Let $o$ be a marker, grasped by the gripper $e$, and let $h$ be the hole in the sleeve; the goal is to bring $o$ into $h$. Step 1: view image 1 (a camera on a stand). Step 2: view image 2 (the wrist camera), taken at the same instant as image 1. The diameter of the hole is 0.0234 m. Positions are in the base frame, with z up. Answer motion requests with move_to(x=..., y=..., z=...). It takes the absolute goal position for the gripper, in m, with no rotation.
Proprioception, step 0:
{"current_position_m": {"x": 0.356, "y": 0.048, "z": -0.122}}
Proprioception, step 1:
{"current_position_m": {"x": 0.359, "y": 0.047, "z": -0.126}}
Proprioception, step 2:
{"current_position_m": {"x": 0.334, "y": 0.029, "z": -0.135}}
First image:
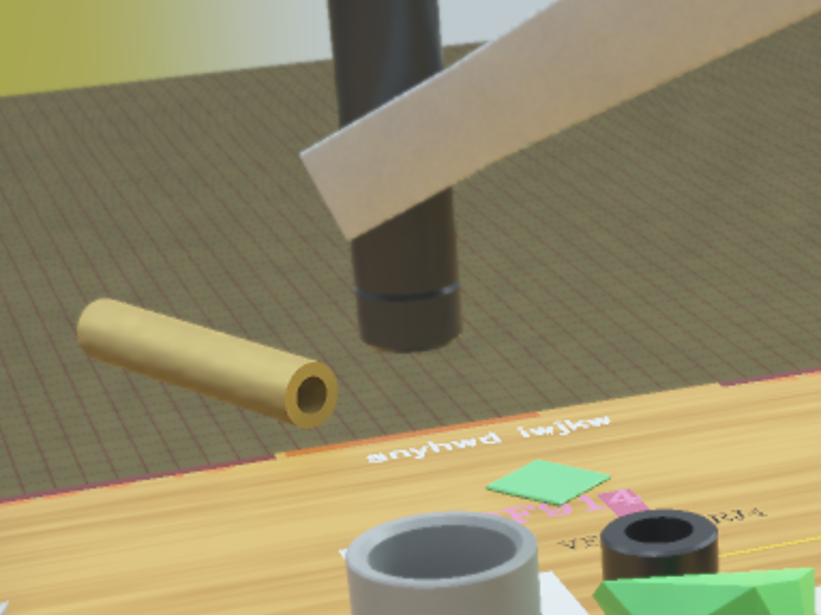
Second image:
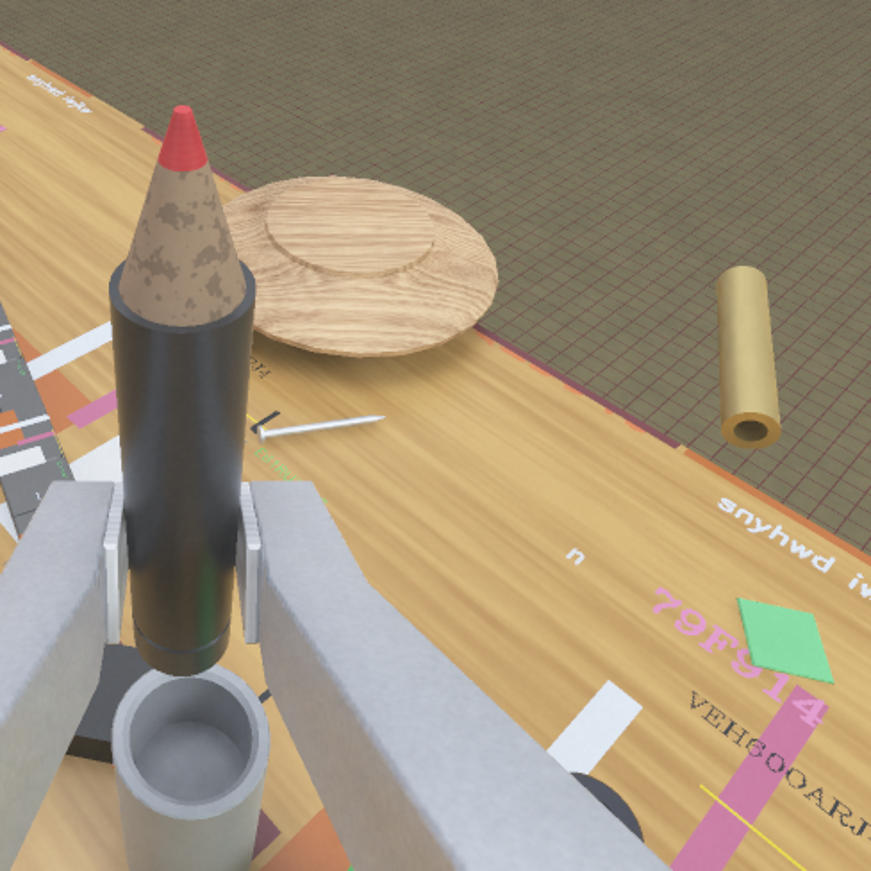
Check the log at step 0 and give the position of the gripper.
{"x": 0.356, "y": 0.048, "z": -0.122}

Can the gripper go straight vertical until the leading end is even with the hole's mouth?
move_to(x=0.334, y=0.029, z=-0.169)
